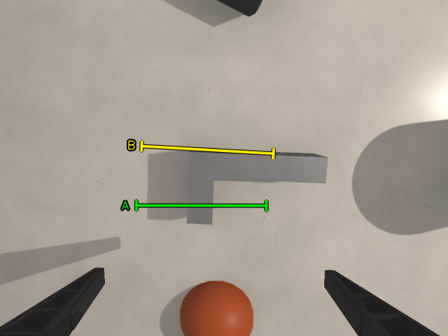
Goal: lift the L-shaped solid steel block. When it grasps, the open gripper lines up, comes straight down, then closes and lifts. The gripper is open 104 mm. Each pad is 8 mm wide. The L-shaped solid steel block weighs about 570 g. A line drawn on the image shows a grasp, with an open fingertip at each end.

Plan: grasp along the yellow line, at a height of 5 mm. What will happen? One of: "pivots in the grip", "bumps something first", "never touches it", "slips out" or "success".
bumps something first
